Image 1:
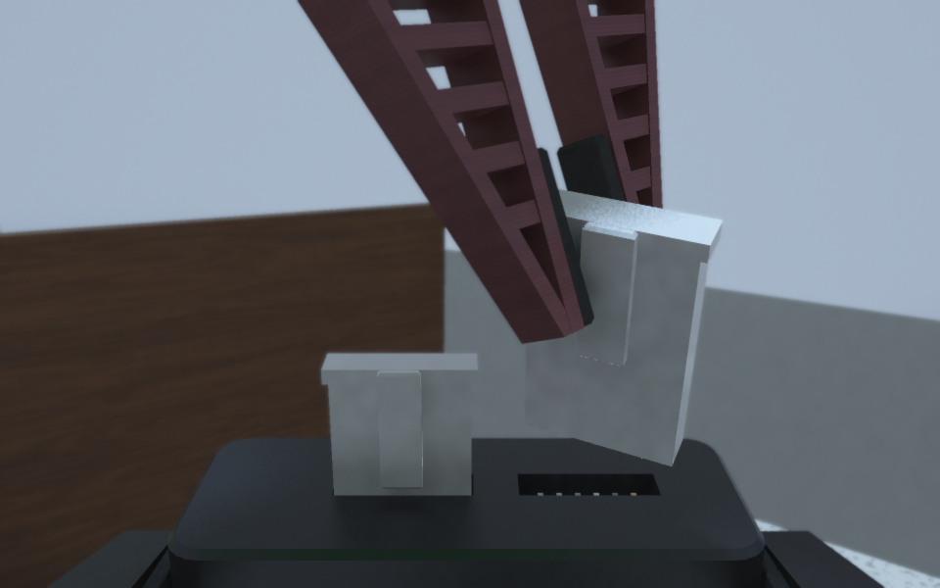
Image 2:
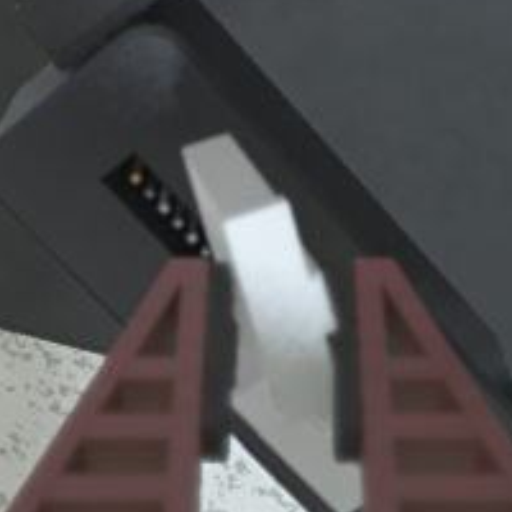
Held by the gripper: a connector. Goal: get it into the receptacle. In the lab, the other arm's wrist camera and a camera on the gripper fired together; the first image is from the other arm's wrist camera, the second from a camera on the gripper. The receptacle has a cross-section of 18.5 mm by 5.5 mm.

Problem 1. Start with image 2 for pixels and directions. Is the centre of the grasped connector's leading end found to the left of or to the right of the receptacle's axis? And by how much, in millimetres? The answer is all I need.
6.3 mm right

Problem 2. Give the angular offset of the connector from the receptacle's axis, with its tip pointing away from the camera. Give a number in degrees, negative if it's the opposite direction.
10

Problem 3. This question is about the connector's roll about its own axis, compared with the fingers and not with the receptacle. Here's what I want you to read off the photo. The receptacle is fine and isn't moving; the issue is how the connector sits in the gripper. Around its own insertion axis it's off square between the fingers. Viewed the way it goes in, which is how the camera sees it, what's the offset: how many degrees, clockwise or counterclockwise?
15 degrees counterclockwise

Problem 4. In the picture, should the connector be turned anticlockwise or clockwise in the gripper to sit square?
clockwise

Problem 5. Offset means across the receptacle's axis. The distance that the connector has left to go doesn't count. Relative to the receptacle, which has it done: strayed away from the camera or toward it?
toward

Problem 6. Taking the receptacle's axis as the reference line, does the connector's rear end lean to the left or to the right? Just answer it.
Right

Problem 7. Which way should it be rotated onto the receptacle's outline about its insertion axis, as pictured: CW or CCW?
CCW

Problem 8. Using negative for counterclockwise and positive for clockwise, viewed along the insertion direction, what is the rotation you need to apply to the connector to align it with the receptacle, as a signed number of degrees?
-25°
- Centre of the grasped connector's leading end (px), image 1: (602, 433)
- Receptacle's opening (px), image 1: (587, 484)
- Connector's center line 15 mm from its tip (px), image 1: (610, 330)
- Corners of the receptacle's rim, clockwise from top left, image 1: (517, 474), (653, 474), (661, 495), (519, 495)
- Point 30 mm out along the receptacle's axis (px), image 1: (597, 269)
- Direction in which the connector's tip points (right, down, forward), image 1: [0.02, 0.84, 0.55]
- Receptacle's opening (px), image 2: (170, 221)
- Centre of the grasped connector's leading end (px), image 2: (228, 219)
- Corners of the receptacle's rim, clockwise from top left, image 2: (98, 179), (134, 151), (239, 262), (204, 289)
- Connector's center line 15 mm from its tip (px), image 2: (254, 263)
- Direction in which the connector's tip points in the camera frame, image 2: [-0.20, -0.22, 0.95]
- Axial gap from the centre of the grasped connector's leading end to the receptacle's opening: 12.5 mm
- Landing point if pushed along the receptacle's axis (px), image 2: (232, 172)
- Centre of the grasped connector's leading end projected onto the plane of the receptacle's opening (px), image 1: (597, 524)

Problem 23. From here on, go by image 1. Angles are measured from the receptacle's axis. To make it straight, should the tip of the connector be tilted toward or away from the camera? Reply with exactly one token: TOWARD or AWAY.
TOWARD
